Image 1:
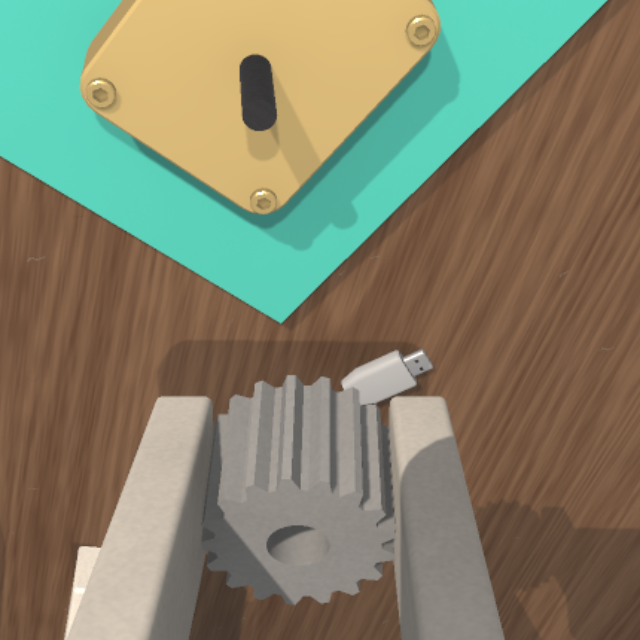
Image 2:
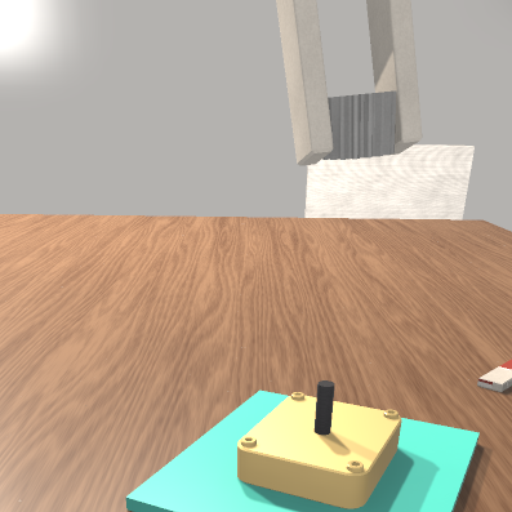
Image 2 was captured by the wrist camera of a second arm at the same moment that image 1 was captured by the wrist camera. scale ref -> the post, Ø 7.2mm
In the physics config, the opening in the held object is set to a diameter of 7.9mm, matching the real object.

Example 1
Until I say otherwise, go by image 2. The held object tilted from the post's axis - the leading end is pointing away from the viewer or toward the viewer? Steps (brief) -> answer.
If it were straight, the held object would be seen about 88° from end-on
It's seen about 86° from end-on
Its tail end leans 88 - 86 = 2° toward the viewer, so its leading end points away from the viewer
Final answer: Away
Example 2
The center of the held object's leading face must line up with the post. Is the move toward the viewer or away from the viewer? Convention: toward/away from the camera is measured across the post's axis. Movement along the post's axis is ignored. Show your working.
Image 2: leading end at [357, 155], post at [326, 383]
Image 1: leading end at [301, 440], post at [259, 115]
Let g be the gap along the axis, d the offset away from image 2's camera, and s the offset to the right in image 2
s ≈ 4.4 mm
In image 2 it looks 78.0 mm out along the axis: 0.93 g + 0.36 d = 78.0
In image 1 it looks 44.6 mm out along the axis: 0.45 g - 0.8 d + 0.39 s = 44.6
Solving: g = 85.9 mm, d = -5.3 mm
Final answer: Away
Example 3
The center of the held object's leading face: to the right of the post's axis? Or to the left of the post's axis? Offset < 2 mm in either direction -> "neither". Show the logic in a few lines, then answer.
Leading end at [357, 155], post at [326, 383]
Gap along the axis ≈ 85.6 mm
Pushed straight on, it lands at [336, 388]
Its miss has a component of 10.6 px to the right
Scale that way ≈ 2.43 px/mm
Offset = 10.6 / 2.43 = 4.4 mm
Final answer: Right
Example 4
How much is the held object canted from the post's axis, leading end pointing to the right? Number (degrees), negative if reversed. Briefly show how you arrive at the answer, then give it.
Leading end at [357, 155]
10 mm back along its center line: [357, 122]
If it were straight, that would be at [360, 122]
The difference has a component of 2.8 px to the left
At about 3.02 px/mm, that's 2.8 / 3.02 = 0.9 mm
Its tail end leans asin(0.9 / 10) = 5° that way, so its leading end points to the right
Final answer: 5
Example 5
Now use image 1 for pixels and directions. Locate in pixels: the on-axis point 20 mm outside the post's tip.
[264, 164]
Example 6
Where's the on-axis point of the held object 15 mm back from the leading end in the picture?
[298, 526]
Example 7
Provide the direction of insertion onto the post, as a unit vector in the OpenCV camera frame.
[-0.10, -0.61, 0.78]
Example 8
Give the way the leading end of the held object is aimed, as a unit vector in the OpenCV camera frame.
[0.00, -0.61, 0.79]
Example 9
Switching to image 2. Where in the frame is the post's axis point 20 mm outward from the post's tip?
[330, 337]
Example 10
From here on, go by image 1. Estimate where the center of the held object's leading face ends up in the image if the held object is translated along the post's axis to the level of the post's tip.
[270, 143]
